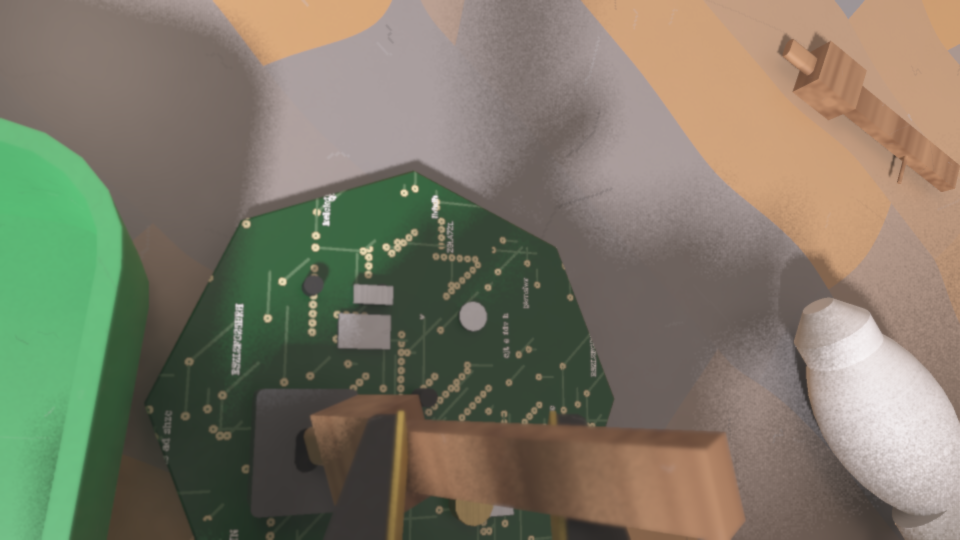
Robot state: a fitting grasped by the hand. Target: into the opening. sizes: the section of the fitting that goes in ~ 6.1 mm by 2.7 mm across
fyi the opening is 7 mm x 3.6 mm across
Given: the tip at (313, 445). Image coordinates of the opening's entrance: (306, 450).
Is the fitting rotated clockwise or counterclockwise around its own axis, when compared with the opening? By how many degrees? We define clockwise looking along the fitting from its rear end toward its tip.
19° counterclockwise
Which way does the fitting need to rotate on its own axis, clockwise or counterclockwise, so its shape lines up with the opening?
Clockwise
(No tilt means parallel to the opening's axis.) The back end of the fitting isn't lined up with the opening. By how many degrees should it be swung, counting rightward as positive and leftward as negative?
-23°
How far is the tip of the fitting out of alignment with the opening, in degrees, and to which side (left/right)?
23 degrees, left
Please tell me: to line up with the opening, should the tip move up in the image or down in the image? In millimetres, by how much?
1 mm down
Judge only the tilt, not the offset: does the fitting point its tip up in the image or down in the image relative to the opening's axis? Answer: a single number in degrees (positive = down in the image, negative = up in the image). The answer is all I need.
0
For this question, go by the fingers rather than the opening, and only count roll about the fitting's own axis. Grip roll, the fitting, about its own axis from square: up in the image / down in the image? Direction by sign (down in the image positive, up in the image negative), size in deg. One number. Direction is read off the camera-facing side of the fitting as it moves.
20
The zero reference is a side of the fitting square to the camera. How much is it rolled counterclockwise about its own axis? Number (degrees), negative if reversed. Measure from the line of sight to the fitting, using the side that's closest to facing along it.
27
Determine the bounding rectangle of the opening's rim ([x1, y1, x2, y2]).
[295, 429, 318, 472]
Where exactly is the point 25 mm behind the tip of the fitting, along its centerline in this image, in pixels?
(413, 455)
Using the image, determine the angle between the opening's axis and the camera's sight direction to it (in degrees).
10
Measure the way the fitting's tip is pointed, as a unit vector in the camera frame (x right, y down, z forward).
[-0.70, 0.13, 0.70]
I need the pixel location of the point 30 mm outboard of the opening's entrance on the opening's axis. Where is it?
(341, 471)
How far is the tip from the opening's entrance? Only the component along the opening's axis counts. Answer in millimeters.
Can't tell exactly from nearly end-on: probably 0 to 10 mm. A side view would help.
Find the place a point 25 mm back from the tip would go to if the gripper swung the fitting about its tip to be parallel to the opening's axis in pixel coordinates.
(344, 461)
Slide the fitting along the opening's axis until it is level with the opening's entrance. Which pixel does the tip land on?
(310, 443)
